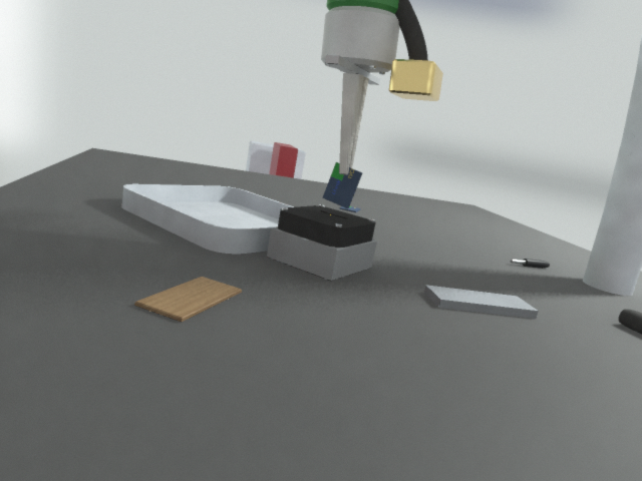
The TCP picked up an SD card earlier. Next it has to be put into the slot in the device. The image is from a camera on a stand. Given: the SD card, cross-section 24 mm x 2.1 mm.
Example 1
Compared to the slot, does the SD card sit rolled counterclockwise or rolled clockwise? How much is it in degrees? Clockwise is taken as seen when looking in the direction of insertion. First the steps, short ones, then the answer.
Across its leading end, its midline runs from (322, 197) to (348, 209)
Matched to the slot, that would run from (324, 197) to (346, 209)
So it's rolled about 14° counterclockwise
So: counterclockwise, 14°
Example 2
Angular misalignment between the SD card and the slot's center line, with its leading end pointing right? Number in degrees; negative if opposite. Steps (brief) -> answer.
Leading end at (335, 203)
30 mm back along its center line: (348, 169)
If it were straight, that would be at (342, 167)
The difference has a component of 6.7 px right
At about 1.22 px/mm, that's 6.7 / 1.22 = 5.5 mm
Its rear end leans asin(5.5 / 30) = 11° that way, so its leading end points left
So: -11
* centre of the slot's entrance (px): (333, 214)
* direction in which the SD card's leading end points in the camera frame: [-0.35, 0.90, 0.25]
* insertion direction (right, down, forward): [-0.17, 0.96, 0.24]
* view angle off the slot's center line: 80°
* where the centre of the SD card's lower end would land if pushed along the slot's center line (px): (333, 213)
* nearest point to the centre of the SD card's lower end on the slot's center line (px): (335, 204)
